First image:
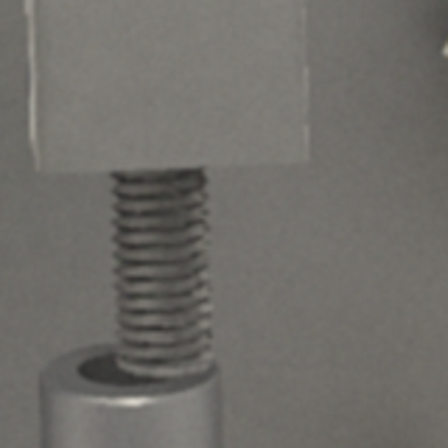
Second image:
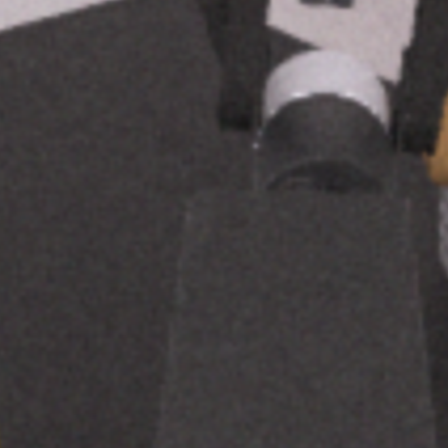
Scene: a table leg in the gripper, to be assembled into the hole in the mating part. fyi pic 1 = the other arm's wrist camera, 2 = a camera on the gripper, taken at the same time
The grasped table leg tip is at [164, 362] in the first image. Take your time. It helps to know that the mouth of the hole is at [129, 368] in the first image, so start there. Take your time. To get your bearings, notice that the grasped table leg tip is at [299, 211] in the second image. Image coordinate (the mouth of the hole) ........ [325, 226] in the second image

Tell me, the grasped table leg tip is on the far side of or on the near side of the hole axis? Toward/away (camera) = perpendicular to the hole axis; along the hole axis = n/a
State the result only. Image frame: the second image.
Near side
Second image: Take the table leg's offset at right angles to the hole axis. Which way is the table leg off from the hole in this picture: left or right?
left
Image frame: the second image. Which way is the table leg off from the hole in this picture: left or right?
left
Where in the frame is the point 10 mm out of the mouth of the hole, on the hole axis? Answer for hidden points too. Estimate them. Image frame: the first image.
[126, 271]
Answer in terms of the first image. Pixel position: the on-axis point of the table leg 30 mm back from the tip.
[156, 64]
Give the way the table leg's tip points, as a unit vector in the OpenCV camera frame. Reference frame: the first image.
[0.03, 1.00, 0.09]
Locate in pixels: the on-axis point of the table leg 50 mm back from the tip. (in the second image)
[296, 419]
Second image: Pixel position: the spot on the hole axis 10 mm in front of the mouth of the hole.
[326, 260]
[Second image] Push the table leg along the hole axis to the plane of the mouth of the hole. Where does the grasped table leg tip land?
[299, 208]
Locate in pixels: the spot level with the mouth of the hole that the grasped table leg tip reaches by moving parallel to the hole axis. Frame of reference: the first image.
[165, 373]
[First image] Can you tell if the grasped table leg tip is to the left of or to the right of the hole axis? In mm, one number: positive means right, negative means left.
3.6
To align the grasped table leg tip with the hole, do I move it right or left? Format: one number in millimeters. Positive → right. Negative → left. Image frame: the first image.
-3.6
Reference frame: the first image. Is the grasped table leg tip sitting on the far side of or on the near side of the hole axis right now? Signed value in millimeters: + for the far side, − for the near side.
-2.0
